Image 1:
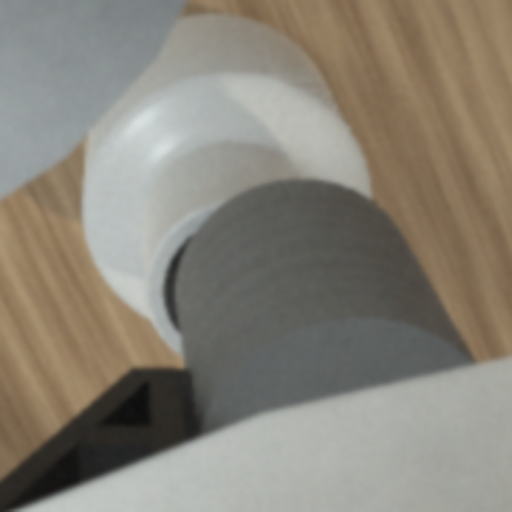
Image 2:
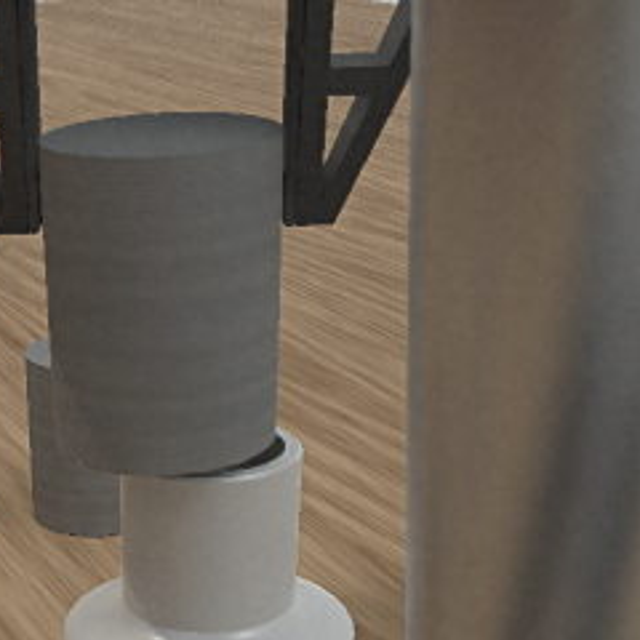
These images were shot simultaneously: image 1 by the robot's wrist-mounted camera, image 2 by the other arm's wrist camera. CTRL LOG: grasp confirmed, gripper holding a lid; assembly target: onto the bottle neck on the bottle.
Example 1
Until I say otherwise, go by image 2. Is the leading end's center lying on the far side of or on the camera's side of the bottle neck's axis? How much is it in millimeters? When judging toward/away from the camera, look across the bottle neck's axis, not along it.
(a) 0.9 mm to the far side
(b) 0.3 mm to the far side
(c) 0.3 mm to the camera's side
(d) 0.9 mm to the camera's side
d

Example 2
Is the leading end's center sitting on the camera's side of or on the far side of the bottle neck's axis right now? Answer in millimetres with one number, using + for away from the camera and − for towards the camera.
-0.9

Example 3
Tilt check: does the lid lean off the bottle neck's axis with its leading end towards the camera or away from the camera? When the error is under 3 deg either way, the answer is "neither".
neither

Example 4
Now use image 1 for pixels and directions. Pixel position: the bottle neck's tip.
(243, 290)

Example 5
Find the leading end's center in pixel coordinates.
(294, 288)

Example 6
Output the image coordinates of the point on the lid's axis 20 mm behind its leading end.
(328, 390)

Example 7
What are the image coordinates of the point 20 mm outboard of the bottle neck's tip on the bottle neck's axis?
(264, 392)

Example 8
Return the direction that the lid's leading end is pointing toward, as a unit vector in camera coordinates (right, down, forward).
[-0.02, -0.34, 0.94]

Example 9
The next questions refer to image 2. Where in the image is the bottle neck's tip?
(210, 445)

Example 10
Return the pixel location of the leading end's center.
(165, 436)

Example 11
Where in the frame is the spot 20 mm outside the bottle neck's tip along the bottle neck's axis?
(213, 252)

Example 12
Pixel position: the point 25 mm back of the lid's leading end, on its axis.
(161, 187)

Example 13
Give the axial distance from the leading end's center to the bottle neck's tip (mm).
1.4 mm

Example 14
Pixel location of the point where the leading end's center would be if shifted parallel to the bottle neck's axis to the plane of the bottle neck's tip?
(165, 449)

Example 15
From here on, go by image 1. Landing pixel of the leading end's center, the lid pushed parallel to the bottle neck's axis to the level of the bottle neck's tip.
(292, 282)
